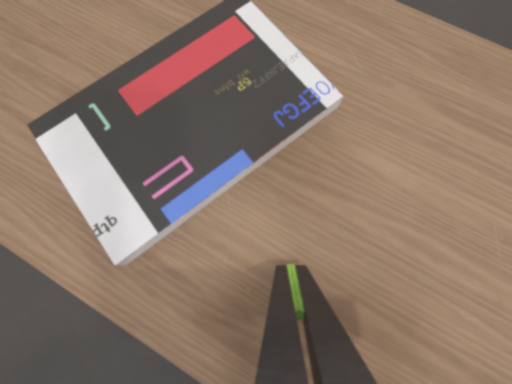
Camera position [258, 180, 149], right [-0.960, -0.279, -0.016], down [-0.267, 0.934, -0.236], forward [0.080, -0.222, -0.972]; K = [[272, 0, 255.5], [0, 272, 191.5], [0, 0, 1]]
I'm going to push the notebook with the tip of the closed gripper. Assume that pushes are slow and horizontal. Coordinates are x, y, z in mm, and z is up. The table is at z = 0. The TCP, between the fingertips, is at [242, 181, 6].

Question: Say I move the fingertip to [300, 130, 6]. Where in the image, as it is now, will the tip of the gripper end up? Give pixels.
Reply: [213, 149]

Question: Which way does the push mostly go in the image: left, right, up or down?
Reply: up

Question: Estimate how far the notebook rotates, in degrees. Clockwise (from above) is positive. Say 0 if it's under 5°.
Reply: 0

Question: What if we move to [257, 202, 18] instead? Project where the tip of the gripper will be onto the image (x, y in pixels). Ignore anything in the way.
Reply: [248, 305]

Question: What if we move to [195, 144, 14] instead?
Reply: [403, 222]
